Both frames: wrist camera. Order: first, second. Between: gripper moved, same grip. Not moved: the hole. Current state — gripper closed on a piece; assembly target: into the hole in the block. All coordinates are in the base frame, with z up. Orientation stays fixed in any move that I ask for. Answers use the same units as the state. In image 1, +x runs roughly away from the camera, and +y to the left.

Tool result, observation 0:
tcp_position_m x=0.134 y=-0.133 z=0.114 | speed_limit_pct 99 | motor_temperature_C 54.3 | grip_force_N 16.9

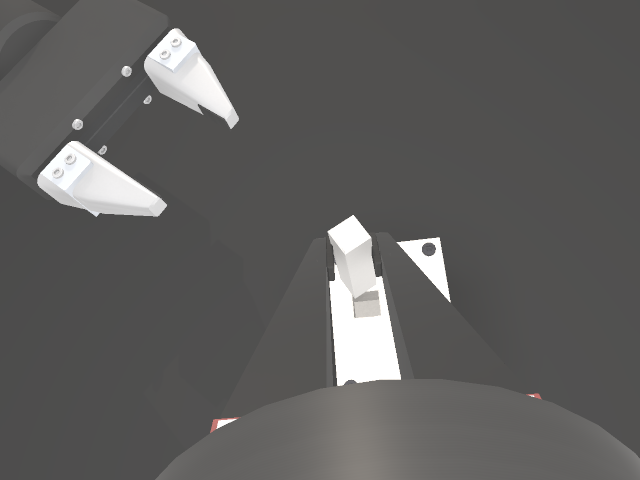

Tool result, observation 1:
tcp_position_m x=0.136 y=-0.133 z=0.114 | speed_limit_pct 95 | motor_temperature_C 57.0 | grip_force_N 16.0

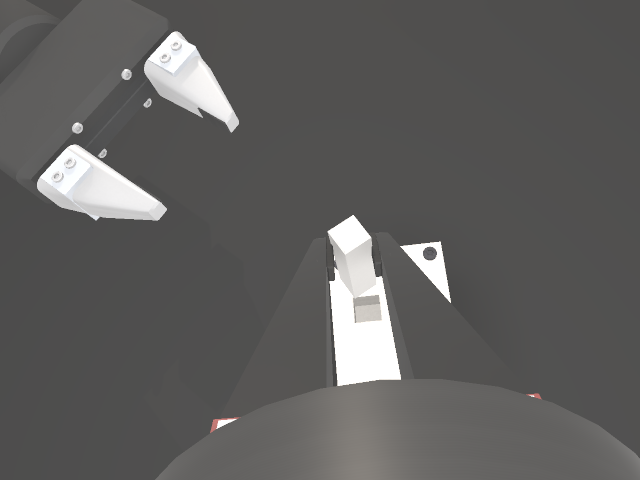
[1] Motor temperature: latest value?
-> 57.0 C
